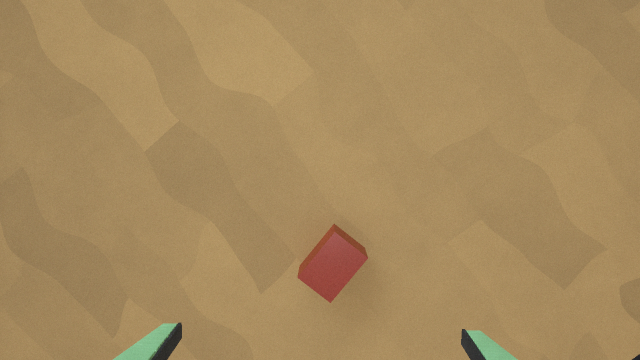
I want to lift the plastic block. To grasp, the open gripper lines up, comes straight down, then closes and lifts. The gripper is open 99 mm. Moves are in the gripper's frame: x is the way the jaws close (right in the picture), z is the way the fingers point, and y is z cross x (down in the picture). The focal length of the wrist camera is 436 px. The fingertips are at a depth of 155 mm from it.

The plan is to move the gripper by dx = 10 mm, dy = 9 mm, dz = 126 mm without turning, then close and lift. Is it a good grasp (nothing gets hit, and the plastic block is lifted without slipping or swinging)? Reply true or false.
true
